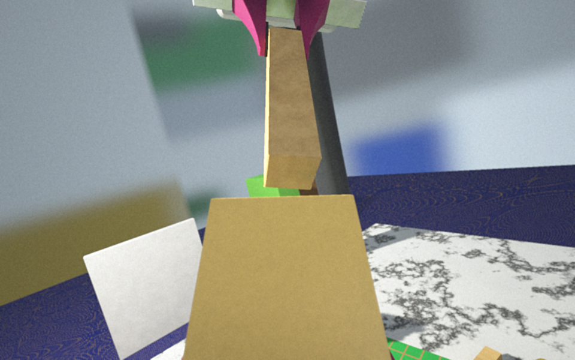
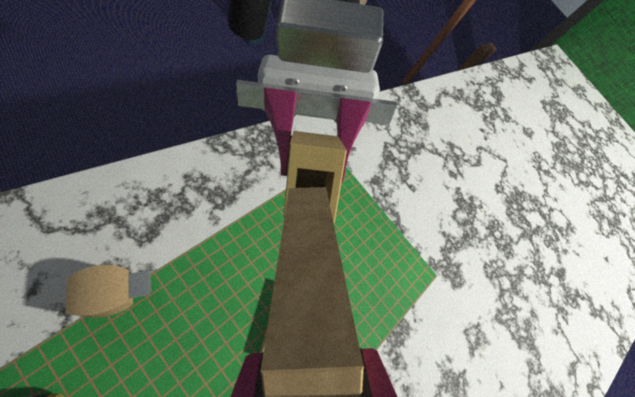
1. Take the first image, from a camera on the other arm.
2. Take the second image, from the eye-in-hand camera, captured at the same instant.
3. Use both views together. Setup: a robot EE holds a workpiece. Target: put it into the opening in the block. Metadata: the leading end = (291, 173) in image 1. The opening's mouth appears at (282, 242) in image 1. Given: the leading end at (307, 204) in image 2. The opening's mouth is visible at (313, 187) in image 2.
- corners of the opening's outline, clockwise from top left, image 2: (297, 167), (334, 172), (329, 206), (293, 202)
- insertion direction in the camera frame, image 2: [-0.04, -0.36, 0.93]
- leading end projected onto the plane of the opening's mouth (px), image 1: (294, 242)
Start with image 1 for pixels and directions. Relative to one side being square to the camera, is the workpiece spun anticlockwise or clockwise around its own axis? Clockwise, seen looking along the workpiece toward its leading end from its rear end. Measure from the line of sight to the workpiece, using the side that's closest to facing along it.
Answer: anticlockwise
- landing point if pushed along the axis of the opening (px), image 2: (307, 187)
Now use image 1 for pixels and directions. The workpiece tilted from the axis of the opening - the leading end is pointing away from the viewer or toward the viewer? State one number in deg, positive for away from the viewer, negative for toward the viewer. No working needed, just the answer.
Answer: 0
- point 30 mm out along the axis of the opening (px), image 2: (315, 210)
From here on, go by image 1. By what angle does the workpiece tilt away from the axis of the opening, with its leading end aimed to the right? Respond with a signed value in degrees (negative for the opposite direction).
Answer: 0
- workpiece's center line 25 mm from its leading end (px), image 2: (308, 230)
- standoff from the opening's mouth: 23.8 mm
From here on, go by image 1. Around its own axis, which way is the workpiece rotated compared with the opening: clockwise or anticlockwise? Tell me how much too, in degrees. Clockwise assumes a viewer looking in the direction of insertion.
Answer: 8° anticlockwise
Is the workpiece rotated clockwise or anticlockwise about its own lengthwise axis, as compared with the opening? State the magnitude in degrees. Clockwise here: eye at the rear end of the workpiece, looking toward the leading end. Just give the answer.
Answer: 8° anticlockwise
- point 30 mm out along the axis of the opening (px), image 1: (280, 159)
